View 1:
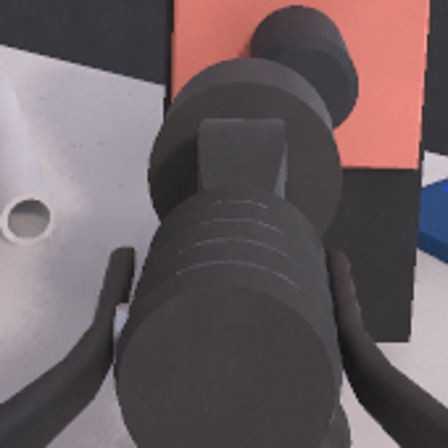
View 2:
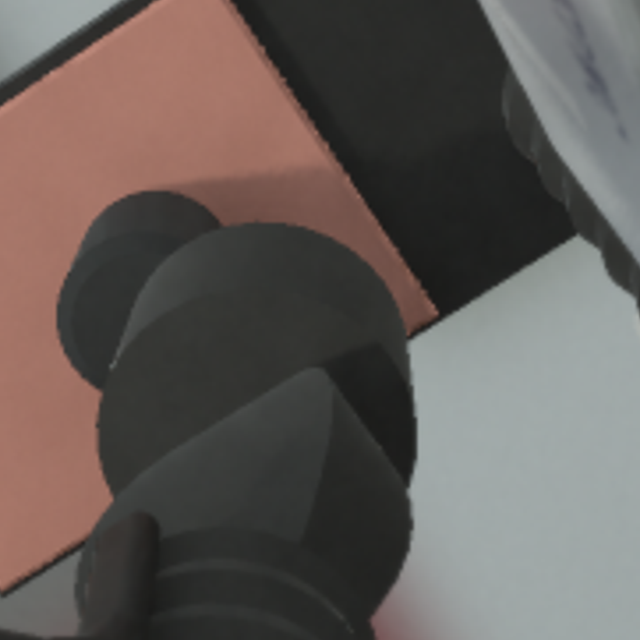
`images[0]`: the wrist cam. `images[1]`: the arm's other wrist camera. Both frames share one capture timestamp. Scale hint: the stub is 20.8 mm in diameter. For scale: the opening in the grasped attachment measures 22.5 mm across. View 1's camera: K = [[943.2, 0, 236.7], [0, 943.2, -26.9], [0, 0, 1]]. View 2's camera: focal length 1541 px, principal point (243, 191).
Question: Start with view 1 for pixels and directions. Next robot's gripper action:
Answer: Swing the grasped attachment's back end 6° away from the camera, pivoting on its leading end. Move the grasped attachment 12 mm right and 8 mm toward the camera. Then guide it straight on.
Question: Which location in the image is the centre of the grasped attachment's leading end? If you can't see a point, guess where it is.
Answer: (247, 141)
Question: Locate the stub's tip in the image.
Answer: (305, 90)
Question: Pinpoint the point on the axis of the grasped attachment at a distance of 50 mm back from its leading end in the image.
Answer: (239, 240)
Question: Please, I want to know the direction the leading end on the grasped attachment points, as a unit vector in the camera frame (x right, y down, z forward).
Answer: [0.04, -0.09, 0.99]
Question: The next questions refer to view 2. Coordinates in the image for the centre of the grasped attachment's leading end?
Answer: (266, 356)
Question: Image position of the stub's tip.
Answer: (144, 323)
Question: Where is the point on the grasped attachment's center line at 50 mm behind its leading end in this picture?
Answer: (238, 584)
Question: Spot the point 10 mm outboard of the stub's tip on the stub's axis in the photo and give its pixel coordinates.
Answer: (138, 348)
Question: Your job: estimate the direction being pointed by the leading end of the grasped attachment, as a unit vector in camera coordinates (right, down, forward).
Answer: [0.06, -0.28, 0.96]
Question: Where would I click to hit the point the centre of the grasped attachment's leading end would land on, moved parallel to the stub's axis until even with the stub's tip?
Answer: (266, 351)
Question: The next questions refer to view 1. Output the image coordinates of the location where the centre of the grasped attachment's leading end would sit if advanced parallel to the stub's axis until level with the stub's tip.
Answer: (247, 137)
